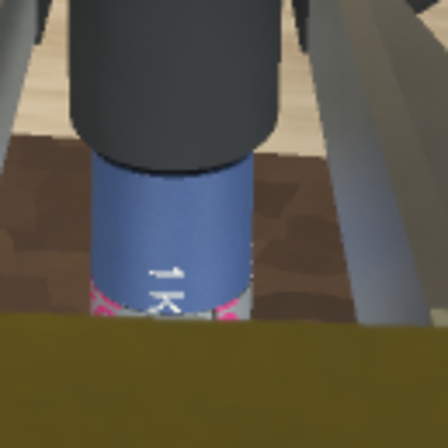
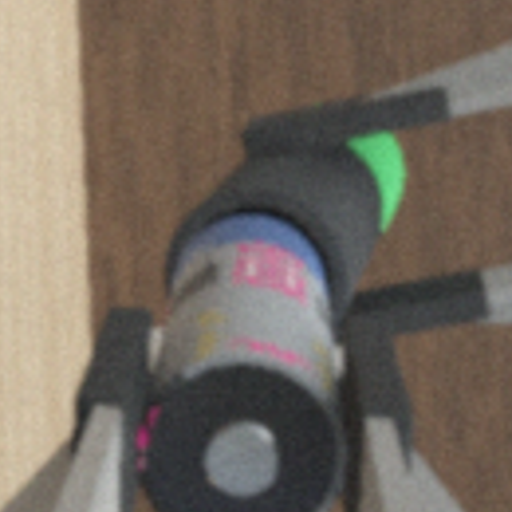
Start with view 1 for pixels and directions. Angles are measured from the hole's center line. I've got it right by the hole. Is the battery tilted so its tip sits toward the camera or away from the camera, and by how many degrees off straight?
Tip away from the camera, 11°
